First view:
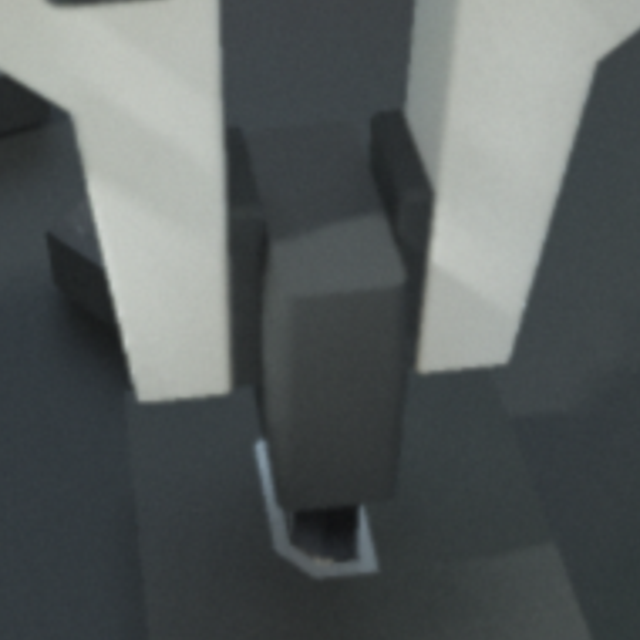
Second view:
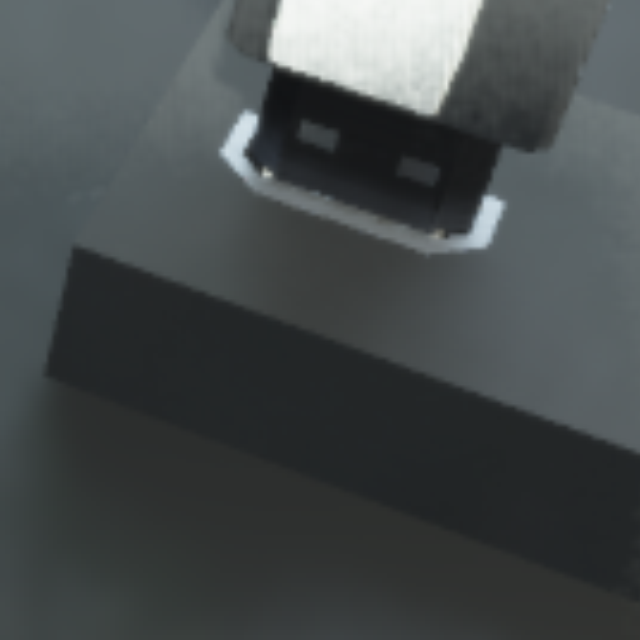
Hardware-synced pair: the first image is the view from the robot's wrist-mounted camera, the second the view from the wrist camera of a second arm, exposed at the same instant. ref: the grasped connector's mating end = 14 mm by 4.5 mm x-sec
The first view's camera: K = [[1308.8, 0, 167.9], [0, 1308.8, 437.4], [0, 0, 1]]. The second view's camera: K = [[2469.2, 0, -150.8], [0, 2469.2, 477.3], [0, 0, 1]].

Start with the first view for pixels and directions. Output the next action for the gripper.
It's lined up and straight, so guide it straight in.
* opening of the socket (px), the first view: x=311, y=491
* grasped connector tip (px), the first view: x=311, y=491
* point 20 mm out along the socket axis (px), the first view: x=317, y=298
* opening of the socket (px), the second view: x=356, y=189
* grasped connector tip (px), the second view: x=360, y=188
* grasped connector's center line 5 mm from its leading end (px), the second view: x=381, y=122
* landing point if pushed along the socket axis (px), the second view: x=359, y=190
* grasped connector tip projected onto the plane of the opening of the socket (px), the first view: x=311, y=492

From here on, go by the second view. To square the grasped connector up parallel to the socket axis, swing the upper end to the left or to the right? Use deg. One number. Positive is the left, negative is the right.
-0.1
